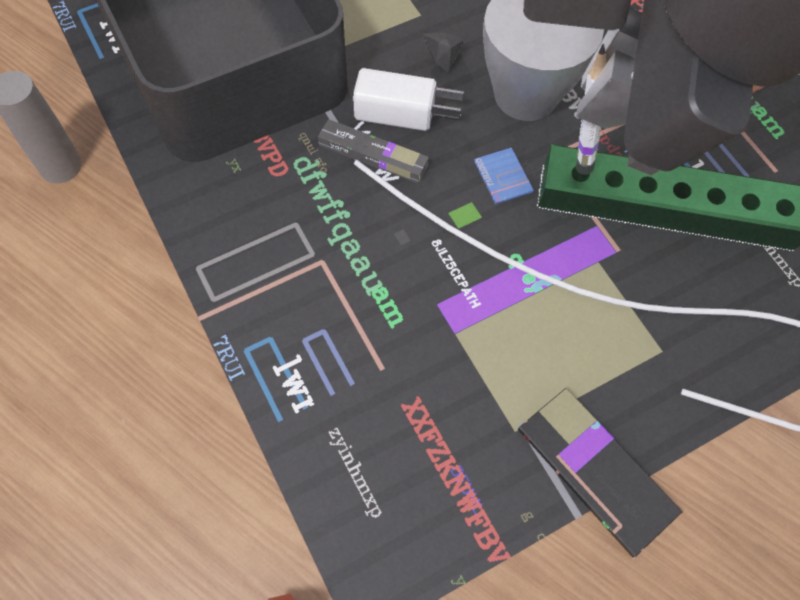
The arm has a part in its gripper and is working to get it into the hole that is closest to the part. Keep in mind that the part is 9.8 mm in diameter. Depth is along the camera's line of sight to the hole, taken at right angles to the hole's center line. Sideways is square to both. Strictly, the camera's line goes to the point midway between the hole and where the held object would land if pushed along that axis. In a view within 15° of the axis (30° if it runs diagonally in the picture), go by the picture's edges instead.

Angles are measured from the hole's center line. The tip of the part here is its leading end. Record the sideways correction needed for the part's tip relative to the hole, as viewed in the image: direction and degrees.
Left, 9.0°
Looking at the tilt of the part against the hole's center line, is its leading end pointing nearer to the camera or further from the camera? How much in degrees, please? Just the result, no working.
nearer, 0.8°
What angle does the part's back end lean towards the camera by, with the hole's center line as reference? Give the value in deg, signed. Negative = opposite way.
-0.8
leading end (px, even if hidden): [585, 167]
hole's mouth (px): [580, 173]
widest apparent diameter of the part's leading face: 15 px
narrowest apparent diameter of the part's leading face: 12 px
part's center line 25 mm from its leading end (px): [588, 142]
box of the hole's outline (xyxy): [571, 165, 590, 182]
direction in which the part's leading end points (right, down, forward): [0.14, 0.37, 0.92]
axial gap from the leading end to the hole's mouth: 6.1 mm
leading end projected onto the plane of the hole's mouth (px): [582, 172]
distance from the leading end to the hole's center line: 1.3 mm
